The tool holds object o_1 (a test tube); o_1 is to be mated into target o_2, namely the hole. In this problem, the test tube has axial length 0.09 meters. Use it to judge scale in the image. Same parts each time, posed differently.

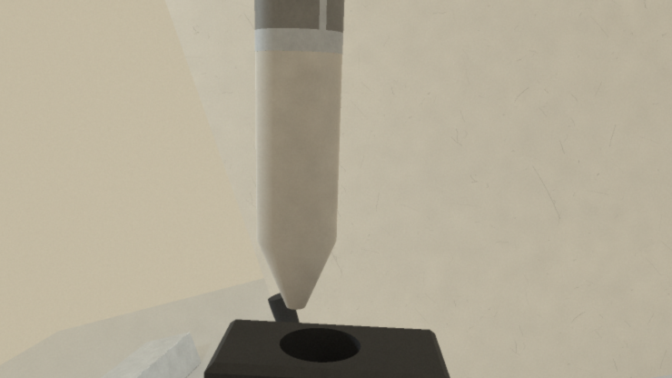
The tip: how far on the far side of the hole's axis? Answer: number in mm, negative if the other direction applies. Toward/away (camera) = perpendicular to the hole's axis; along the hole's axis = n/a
0
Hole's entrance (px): (320, 344)
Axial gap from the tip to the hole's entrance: 8 mm

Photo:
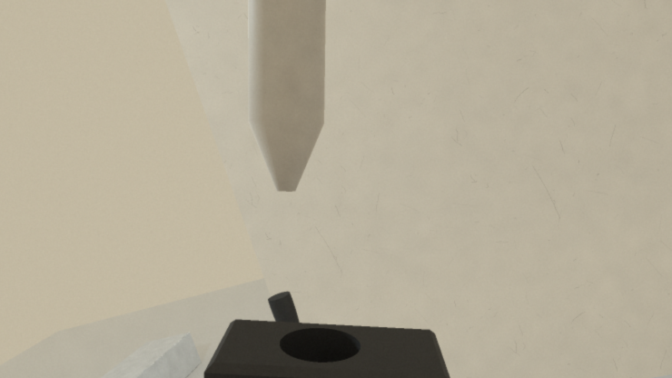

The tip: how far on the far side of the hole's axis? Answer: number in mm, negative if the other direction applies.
9
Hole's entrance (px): (320, 344)
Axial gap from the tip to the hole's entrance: 28 mm

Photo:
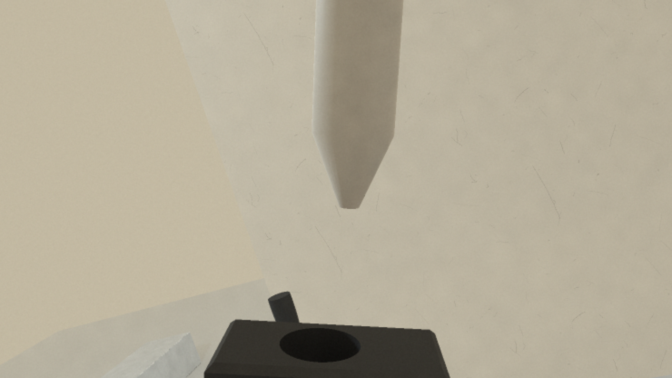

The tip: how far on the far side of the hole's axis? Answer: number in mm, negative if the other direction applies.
1
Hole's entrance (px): (320, 344)
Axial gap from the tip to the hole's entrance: 27 mm

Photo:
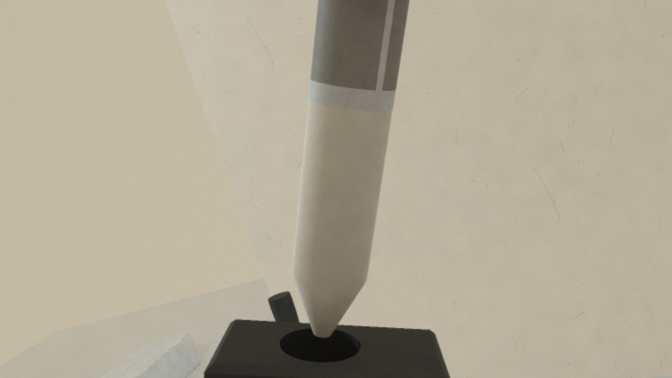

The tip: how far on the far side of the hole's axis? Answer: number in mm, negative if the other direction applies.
4
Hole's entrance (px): (320, 344)
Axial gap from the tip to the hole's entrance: 0 mm

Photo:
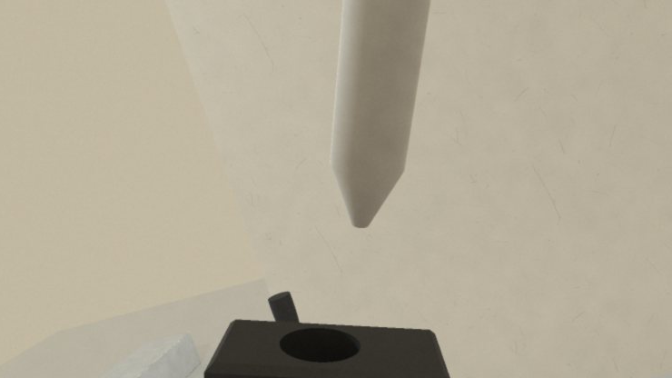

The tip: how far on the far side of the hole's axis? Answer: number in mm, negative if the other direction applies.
13
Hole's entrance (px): (320, 344)
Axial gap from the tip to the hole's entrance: 21 mm

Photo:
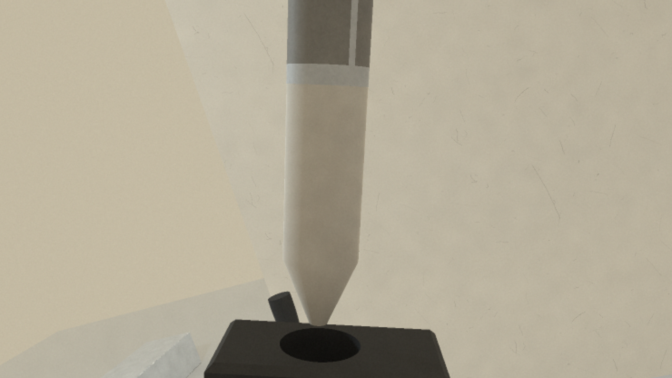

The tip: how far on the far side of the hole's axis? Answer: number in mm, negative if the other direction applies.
4
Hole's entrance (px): (320, 344)
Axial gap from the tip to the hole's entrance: 3 mm

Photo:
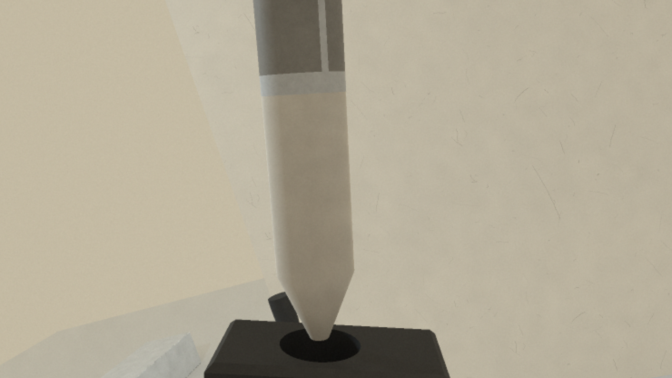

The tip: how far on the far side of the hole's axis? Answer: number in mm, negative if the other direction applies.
0
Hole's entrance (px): (320, 344)
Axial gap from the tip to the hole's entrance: 1 mm

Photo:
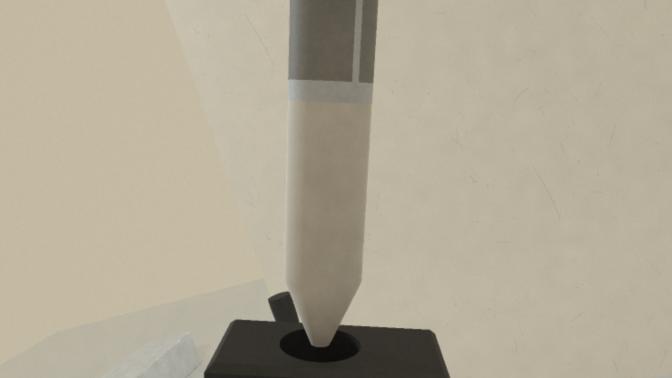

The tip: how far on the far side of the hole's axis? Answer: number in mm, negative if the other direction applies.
0
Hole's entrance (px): (320, 344)
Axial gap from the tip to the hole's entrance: 0 mm
